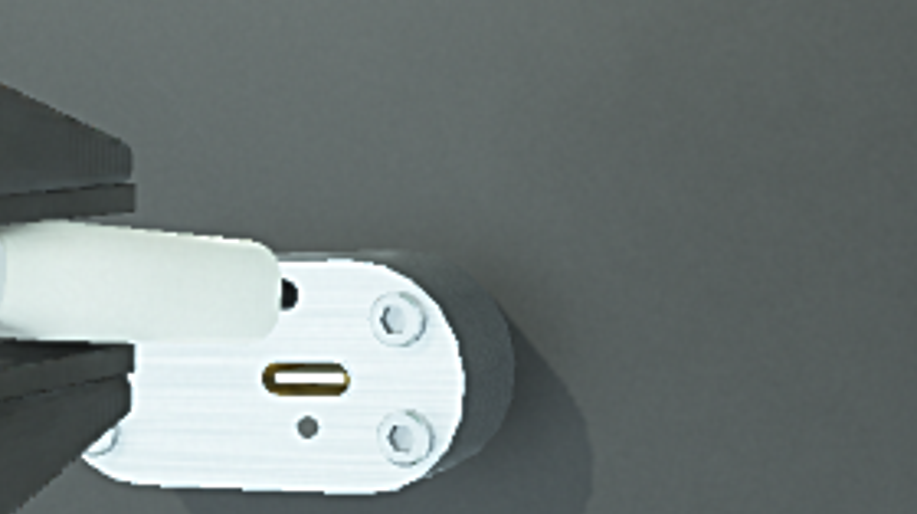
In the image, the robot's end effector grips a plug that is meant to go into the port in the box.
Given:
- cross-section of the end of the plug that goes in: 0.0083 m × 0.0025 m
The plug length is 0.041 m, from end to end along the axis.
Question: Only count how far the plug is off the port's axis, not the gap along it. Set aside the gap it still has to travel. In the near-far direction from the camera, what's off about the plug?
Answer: It's too near the camera.

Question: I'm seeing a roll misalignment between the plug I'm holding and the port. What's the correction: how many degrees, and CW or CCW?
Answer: 4° CCW

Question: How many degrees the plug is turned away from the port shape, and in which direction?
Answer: 4° clockwise

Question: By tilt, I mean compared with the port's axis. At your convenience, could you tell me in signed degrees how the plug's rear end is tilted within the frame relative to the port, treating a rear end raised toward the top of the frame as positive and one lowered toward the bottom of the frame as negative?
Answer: +7°

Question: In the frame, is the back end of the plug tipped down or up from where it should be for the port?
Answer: up

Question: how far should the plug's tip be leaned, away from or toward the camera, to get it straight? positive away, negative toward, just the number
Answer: -2°

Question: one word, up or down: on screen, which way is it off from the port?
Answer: up
